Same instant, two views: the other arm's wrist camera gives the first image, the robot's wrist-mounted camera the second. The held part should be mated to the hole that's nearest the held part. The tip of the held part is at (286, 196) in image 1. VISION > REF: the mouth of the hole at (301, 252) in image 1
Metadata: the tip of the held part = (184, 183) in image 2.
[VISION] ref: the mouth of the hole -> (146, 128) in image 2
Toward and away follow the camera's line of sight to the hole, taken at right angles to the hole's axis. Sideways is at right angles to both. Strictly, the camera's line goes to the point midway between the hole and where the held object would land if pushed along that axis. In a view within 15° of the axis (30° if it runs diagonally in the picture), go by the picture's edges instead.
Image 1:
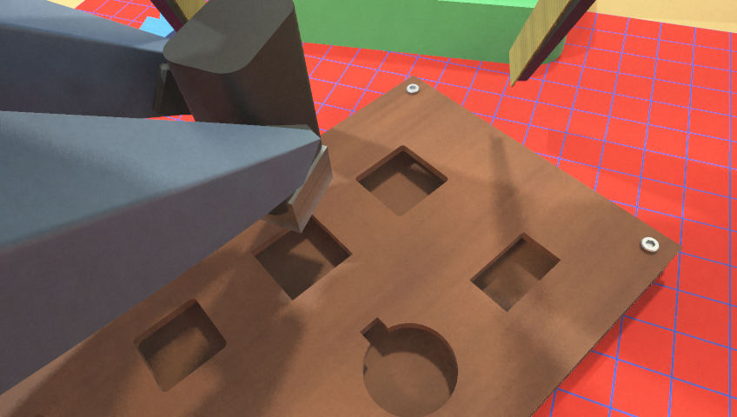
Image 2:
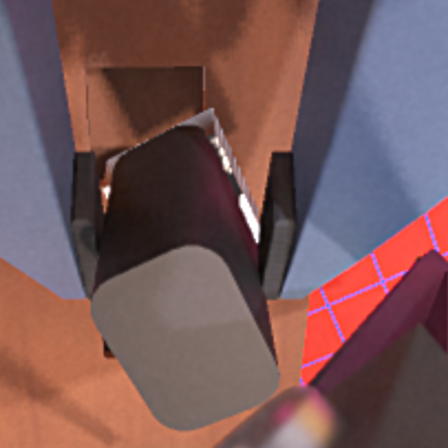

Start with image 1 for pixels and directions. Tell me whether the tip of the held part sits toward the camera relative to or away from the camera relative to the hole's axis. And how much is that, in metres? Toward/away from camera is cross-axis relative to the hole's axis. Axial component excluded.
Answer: away, 0.0063 m
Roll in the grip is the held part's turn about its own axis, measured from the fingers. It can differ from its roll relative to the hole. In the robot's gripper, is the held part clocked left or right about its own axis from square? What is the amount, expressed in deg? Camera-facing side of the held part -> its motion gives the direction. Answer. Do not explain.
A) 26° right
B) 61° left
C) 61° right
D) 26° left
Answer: A
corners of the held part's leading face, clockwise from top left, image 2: (111, 159), (210, 109), (254, 206), (161, 249)
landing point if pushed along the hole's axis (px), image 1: (298, 232)
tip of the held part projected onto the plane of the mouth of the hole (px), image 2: (180, 148)
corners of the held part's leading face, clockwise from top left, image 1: (273, 163), (331, 180), (300, 233), (239, 212)
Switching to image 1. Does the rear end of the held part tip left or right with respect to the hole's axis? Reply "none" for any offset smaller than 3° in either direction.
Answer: none
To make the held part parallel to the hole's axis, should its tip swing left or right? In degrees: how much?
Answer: right, 1°
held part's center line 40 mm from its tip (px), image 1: (240, 55)
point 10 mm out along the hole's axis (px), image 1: (293, 230)
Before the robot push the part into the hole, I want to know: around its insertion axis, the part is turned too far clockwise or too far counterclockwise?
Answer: Too far counterclockwise
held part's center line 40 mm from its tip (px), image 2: (187, 319)
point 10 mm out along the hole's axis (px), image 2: (146, 149)
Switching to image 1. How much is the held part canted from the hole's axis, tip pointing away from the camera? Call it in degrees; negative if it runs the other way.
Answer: 2
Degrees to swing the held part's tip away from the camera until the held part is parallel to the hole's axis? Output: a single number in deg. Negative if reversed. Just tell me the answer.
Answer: -2
